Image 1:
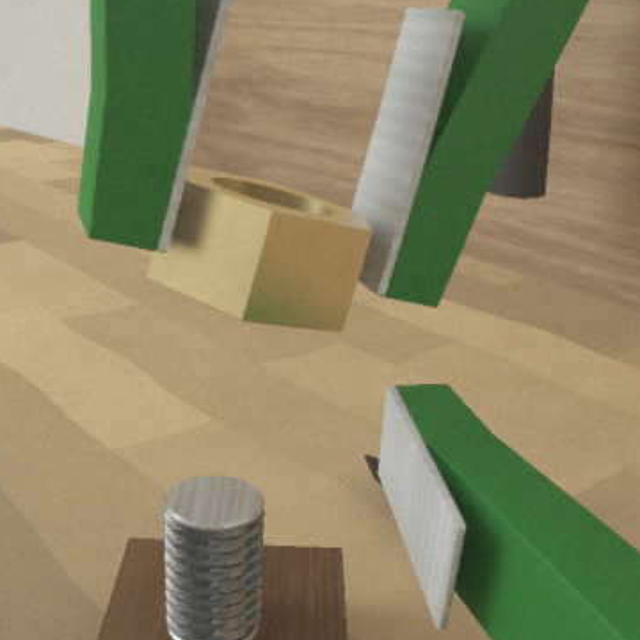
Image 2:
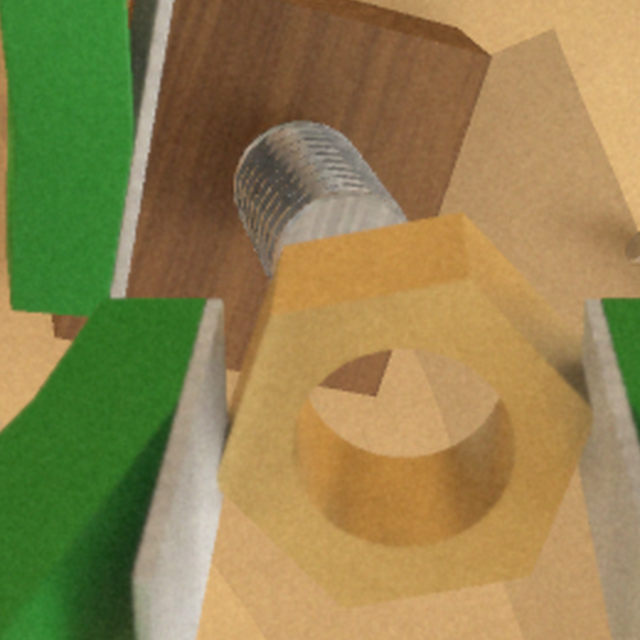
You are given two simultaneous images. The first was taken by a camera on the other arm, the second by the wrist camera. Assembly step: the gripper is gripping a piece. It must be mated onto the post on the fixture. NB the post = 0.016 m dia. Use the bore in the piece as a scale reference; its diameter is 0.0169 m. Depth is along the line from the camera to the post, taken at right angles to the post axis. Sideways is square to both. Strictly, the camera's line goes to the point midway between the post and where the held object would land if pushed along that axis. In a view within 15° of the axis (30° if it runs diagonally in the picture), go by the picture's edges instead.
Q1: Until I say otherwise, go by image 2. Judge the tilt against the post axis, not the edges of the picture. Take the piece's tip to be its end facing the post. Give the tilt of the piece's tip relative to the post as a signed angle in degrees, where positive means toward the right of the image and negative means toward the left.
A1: +14°

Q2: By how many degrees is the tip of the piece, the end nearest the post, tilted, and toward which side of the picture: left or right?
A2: 14° to the right

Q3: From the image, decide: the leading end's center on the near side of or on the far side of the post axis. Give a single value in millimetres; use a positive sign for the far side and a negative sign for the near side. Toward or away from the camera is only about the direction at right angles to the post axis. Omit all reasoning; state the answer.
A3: -6

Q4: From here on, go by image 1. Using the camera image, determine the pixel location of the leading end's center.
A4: (246, 293)

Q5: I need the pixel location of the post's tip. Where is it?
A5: (214, 498)

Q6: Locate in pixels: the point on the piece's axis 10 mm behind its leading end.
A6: (266, 221)

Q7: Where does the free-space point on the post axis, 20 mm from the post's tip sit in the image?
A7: (215, 379)

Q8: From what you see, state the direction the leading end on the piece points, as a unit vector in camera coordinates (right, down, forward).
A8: [-0.24, 0.94, 0.25]

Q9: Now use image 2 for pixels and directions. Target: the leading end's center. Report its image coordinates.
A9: (404, 367)

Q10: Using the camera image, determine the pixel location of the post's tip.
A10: (345, 262)

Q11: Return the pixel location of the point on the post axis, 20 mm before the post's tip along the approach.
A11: (395, 343)

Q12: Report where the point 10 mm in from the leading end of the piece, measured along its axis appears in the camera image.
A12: (404, 426)

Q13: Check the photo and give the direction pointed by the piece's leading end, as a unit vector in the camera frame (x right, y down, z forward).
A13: [0.00, -0.32, 0.95]

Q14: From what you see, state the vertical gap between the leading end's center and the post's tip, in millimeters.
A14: 35

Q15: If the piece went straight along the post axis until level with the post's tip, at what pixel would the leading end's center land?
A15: (316, 220)

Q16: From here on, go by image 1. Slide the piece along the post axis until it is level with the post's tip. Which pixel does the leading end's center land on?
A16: (241, 513)
